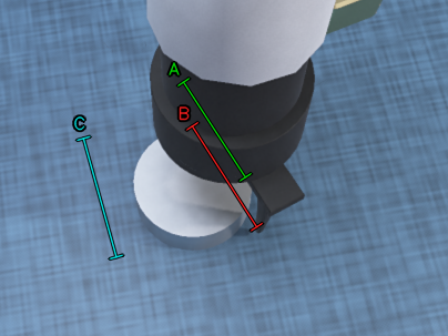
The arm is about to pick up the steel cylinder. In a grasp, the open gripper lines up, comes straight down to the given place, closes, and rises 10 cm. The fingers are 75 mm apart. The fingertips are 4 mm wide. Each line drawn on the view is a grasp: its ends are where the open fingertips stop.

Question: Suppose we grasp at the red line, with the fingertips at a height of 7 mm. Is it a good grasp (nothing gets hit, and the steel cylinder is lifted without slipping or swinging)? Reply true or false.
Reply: false
